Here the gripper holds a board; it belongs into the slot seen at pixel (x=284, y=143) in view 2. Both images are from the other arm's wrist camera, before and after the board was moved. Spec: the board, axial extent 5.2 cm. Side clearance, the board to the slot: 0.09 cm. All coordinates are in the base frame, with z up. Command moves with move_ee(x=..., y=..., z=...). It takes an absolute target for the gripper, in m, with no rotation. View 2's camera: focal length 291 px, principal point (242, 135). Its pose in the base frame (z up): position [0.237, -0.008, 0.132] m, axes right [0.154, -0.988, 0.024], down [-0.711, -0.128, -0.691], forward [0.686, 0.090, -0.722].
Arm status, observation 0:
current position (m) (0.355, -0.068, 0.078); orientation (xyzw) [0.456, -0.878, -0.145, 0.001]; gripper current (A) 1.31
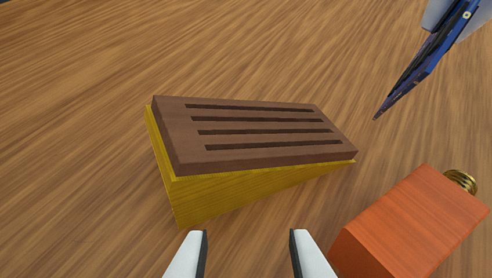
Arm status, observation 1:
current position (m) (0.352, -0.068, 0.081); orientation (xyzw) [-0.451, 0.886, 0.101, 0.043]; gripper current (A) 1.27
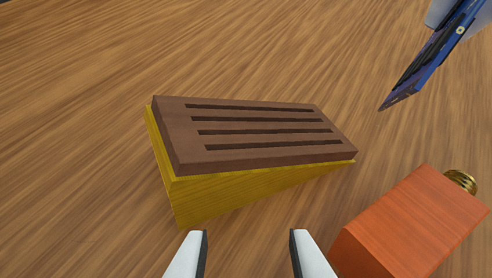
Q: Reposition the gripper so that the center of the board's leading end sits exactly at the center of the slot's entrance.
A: move_ee(x=0.351, y=-0.029, z=0.050)
